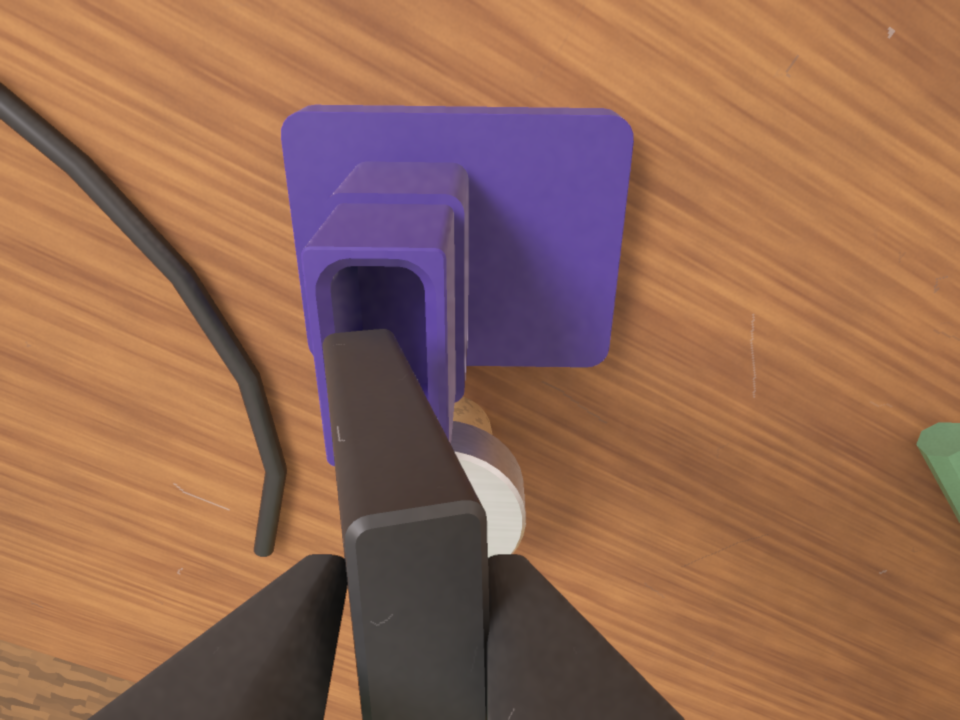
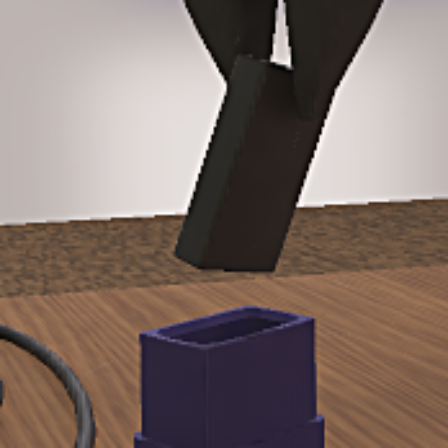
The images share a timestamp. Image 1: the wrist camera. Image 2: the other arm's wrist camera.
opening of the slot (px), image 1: [381, 368]
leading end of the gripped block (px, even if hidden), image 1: [366, 427]
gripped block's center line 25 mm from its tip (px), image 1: [386, 510]
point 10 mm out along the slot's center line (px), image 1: [371, 399]
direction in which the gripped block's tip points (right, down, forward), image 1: [-0.26, -0.29, 0.92]
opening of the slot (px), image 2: [229, 325]
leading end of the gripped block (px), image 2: [224, 264]
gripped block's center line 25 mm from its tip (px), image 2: [255, 171]
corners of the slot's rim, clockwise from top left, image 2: [157, 332], [251, 308], [297, 317], [204, 343]
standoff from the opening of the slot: 15.7 mm
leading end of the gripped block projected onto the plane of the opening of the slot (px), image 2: [225, 326]
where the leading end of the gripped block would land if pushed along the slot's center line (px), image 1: [381, 375]
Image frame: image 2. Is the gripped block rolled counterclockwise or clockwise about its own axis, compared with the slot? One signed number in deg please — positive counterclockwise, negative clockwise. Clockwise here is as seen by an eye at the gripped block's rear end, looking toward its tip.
1
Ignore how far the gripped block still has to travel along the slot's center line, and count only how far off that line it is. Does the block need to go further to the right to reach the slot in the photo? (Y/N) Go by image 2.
Y
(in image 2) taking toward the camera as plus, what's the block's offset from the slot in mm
+1.1 mm
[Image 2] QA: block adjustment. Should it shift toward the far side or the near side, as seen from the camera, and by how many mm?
Far side, 1.1 mm
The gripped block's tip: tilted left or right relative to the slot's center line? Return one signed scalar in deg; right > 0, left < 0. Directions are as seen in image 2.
-19
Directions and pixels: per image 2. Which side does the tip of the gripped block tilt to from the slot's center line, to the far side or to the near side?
far side
